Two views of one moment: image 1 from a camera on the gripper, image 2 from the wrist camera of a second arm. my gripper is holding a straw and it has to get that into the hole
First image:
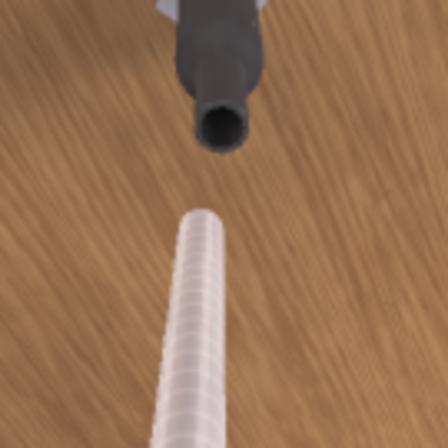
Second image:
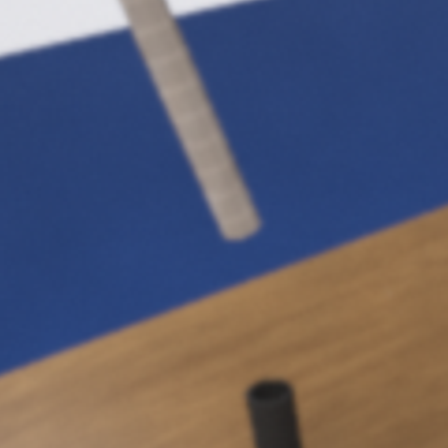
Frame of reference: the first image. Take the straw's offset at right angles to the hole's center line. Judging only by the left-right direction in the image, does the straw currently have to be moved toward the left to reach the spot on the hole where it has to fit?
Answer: No
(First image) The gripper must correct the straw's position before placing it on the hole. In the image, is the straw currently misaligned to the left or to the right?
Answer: To the left
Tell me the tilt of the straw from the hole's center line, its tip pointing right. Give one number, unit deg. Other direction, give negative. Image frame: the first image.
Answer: 1
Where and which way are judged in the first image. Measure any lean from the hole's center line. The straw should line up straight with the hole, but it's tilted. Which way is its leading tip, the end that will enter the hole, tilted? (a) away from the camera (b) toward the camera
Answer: a
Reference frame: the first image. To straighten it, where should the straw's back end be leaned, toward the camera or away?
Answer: It should be leaned away from the camera.
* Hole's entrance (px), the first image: x=221, y=127
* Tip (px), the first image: x=201, y=231
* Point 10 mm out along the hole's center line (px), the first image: x=222, y=146
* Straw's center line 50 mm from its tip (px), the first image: x=195, y=322
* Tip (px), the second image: x=242, y=229
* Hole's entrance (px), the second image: x=269, y=390
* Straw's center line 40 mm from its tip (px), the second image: x=169, y=61
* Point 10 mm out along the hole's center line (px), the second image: x=263, y=358
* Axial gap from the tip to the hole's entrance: 48.2 mm
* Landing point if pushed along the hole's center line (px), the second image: x=271, y=400
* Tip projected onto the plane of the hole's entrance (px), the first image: x=201, y=128
